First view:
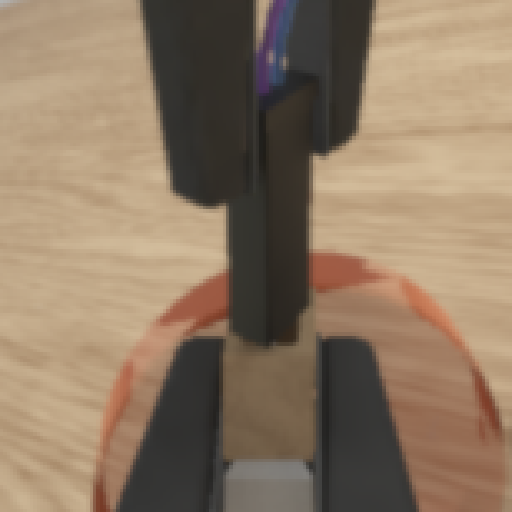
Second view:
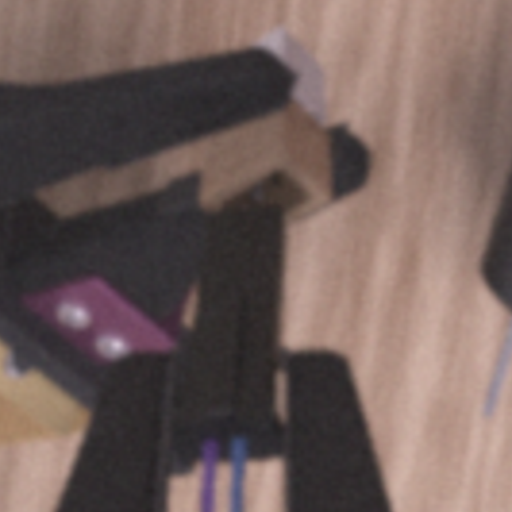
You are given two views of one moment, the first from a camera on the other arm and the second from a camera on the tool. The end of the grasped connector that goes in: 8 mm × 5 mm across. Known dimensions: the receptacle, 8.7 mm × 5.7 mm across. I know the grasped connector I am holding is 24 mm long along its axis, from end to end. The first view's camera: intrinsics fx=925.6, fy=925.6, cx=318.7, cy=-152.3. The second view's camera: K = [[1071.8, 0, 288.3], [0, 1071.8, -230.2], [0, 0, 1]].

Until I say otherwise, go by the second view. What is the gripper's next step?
Tilt the grasped connector's rear end 3 degrees right and 3 degrees closer to the camera, pivoting on its tip. Twist it 29 degrees counterclockwise, as seen from its rear end. Move the grasped connector 1.8 mm right and 1.5 mm closer to the camera. Then push it straight in.
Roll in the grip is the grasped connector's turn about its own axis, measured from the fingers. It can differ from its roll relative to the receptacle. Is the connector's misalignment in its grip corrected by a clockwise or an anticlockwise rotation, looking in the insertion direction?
Clockwise
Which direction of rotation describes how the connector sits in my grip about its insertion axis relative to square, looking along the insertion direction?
Counterclockwise
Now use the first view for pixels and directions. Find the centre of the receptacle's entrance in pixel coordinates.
(272, 318)
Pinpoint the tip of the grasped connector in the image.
(270, 319)
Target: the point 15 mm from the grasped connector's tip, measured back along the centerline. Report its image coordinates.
(270, 175)
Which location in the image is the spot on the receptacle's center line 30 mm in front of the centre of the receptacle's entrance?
(272, 25)
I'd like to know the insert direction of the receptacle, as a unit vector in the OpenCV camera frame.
[0.00, 1.00, 0.07]
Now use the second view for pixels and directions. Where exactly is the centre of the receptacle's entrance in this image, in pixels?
(266, 201)
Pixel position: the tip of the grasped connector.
(248, 222)
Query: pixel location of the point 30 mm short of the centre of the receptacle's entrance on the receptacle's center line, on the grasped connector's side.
(262, 477)
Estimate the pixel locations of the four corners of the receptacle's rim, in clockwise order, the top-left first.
(217, 205), (281, 165), (314, 198), (251, 236)
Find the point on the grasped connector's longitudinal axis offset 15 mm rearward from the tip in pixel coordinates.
(235, 349)
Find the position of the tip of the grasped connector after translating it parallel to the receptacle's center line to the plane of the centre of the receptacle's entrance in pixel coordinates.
(248, 212)
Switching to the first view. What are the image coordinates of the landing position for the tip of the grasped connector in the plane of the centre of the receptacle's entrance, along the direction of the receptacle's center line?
(270, 332)
